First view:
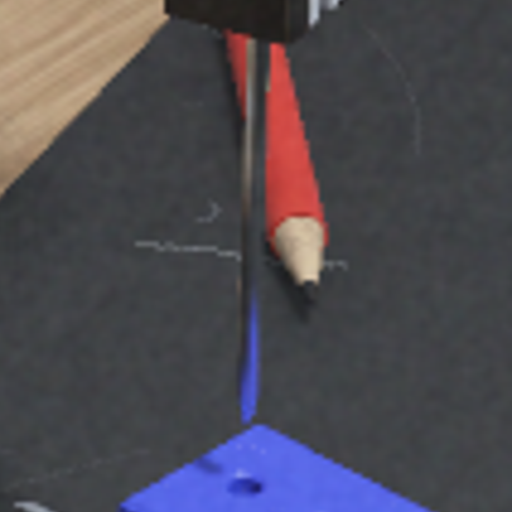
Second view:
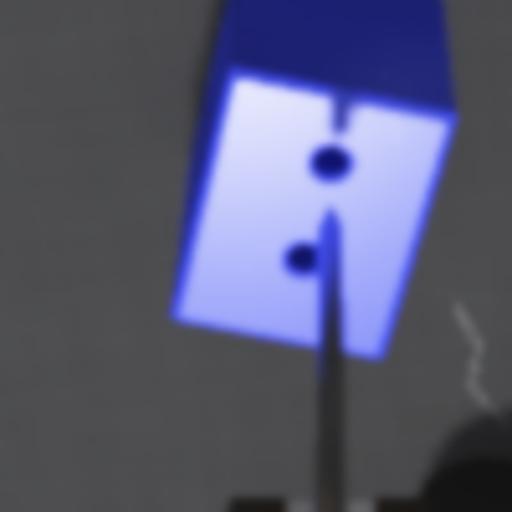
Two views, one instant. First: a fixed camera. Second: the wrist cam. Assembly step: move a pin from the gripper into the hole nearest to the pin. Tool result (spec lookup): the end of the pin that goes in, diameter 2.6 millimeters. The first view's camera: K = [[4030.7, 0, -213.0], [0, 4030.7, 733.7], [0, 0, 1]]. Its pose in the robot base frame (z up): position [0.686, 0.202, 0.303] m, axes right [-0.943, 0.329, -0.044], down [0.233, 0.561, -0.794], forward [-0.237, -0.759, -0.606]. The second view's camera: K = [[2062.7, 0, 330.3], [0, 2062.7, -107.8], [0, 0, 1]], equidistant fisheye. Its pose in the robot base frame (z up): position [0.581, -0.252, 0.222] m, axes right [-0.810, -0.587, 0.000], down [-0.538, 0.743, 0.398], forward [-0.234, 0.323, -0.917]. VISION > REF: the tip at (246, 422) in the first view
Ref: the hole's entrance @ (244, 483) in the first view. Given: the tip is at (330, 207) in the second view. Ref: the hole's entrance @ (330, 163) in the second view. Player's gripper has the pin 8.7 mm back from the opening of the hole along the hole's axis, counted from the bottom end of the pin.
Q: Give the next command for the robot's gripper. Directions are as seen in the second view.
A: It's lined up and straight, so push it straight in.
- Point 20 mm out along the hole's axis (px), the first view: (249, 340)
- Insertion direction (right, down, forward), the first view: [0.04, 0.79, 0.61]
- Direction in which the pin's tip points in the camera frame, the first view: [0.04, 0.79, 0.61]
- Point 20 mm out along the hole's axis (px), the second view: (330, 268)
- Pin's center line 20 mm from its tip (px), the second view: (330, 319)
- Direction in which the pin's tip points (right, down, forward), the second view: [0.00, -0.40, 0.92]
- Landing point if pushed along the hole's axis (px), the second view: (330, 163)
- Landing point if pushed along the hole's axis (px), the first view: (244, 483)
